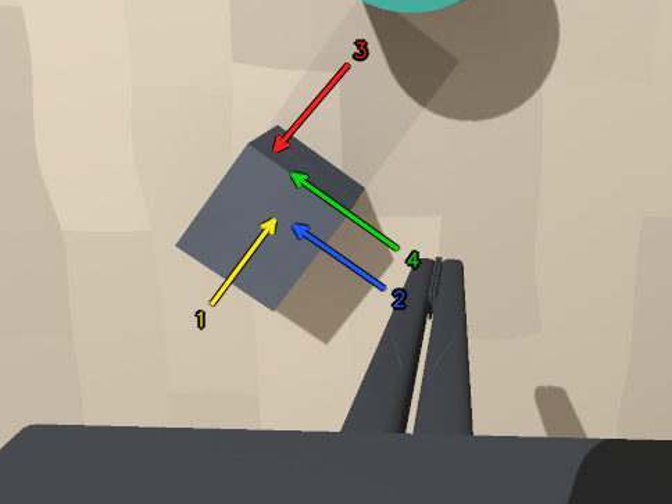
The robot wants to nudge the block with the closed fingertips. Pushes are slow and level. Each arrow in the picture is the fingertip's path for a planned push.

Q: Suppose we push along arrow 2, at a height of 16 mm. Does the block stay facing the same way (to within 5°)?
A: Yes.

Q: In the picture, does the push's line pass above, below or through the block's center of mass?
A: Through it

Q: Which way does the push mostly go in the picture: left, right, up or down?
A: left

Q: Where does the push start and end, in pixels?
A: From (383, 288) to (295, 226)
